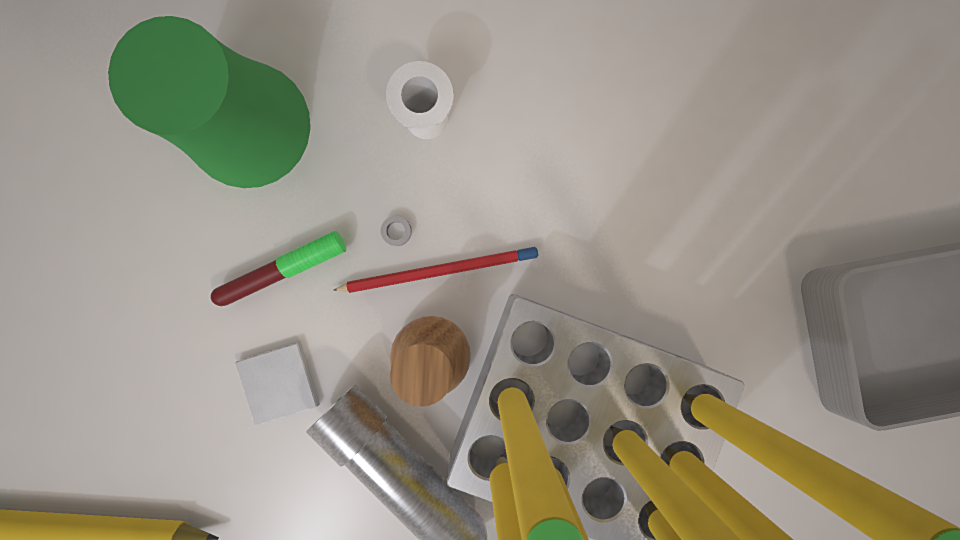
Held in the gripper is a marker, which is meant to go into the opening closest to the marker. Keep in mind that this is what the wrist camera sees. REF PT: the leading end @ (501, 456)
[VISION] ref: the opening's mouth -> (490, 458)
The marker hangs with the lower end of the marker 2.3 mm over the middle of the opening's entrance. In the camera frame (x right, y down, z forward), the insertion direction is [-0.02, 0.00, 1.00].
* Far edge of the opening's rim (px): (492, 478)
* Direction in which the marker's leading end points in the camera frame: [-0.05, -0.02, 1.00]
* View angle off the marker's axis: 26°
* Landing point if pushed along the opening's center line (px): (500, 453)
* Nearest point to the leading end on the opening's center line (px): (490, 460)
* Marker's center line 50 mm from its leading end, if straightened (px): (509, 513)
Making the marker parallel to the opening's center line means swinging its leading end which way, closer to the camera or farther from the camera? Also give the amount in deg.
Farther, 1°
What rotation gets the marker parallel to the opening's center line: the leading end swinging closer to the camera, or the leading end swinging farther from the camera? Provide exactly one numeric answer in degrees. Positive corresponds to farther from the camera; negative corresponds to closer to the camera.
1
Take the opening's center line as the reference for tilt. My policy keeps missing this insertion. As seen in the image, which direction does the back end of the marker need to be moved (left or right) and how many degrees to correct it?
Left, 2 degrees
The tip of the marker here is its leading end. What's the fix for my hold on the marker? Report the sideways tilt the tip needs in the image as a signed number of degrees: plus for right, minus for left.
2°
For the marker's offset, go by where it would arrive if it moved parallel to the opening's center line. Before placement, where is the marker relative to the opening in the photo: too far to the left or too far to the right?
It's too far to the right.
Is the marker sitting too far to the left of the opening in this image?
No
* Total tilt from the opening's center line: 2°
